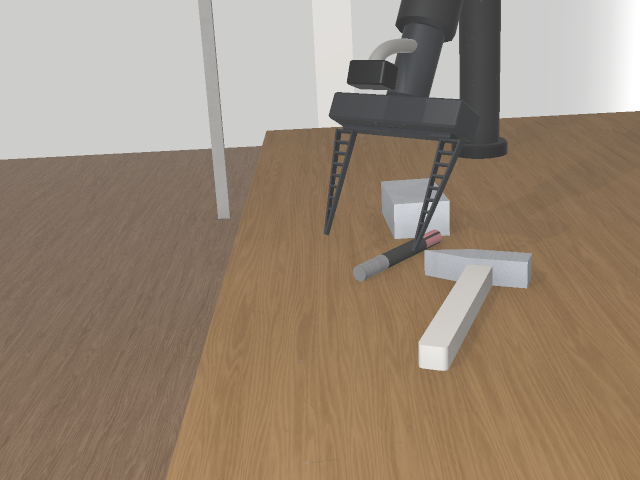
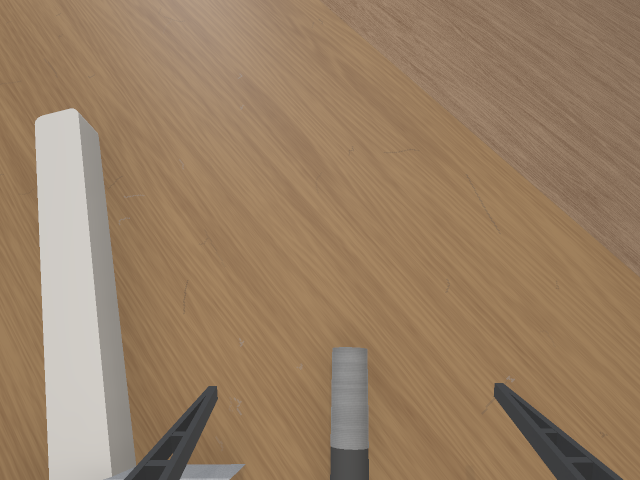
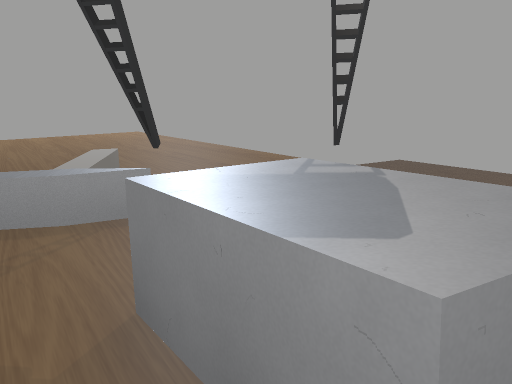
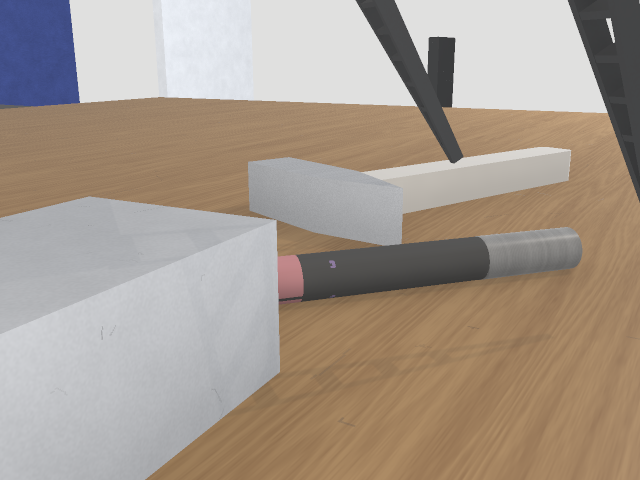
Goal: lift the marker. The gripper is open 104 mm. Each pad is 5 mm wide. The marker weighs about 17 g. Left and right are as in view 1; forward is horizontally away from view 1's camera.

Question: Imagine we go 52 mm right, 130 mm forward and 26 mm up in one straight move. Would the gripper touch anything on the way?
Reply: No.
